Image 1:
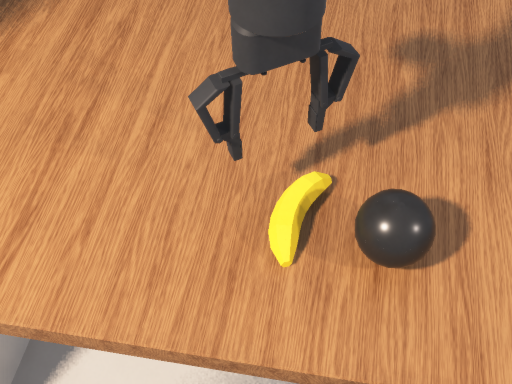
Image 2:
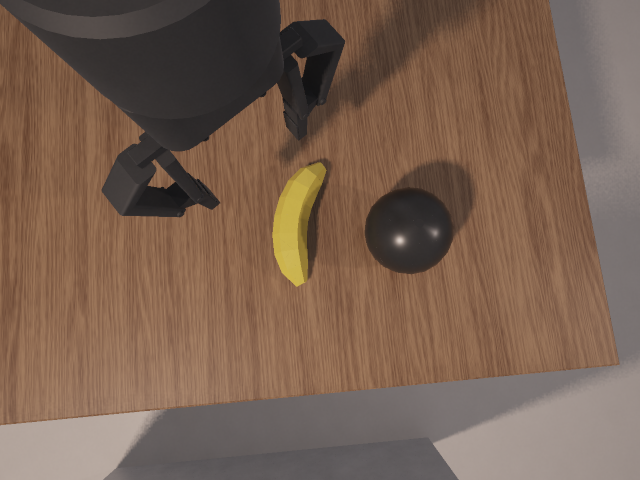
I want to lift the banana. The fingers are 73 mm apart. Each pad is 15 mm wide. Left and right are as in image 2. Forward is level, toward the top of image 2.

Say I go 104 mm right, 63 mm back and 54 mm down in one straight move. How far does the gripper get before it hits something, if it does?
About 81 mm
